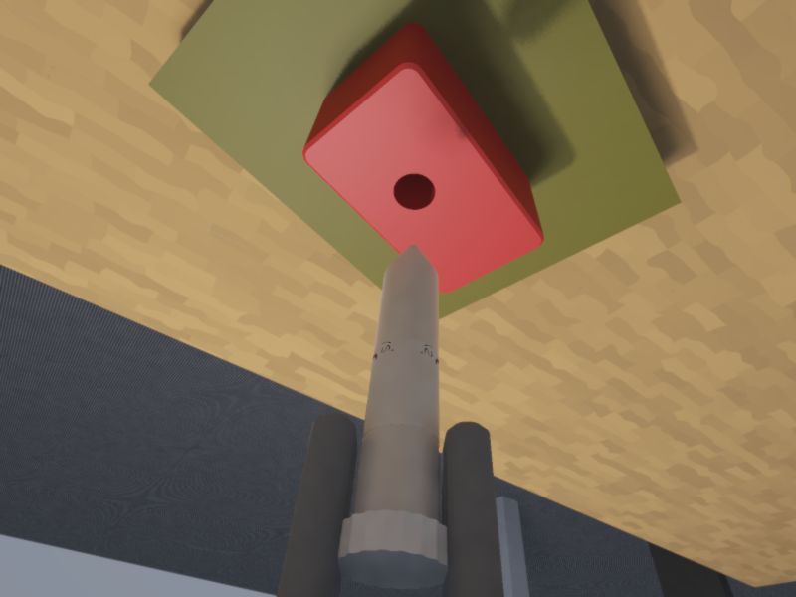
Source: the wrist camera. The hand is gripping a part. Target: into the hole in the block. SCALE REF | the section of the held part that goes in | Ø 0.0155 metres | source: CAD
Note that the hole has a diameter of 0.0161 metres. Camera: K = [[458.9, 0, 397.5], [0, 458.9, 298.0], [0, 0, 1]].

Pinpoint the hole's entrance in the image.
[414, 192]

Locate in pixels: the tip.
[413, 249]

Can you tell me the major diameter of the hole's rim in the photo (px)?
42 px

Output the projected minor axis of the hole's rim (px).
36 px

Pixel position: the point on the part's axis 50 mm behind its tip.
[404, 382]

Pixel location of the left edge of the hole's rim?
[393, 191]

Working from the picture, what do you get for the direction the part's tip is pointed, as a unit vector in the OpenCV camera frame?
[0.06, -0.68, 0.73]

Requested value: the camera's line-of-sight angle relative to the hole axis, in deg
32°

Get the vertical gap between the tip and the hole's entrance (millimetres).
43.0 mm

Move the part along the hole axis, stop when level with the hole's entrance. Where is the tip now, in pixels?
[417, 175]

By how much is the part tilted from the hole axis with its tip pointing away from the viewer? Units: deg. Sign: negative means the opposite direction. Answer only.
+2

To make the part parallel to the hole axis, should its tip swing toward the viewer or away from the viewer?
Toward

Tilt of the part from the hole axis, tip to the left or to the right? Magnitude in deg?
0°

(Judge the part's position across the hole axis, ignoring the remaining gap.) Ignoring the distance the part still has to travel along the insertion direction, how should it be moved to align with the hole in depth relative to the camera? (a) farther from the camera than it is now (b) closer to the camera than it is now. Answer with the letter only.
a

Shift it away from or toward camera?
Away

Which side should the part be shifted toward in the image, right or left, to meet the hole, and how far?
Left, 0.7 mm

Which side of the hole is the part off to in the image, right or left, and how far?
Right, 0.7 mm
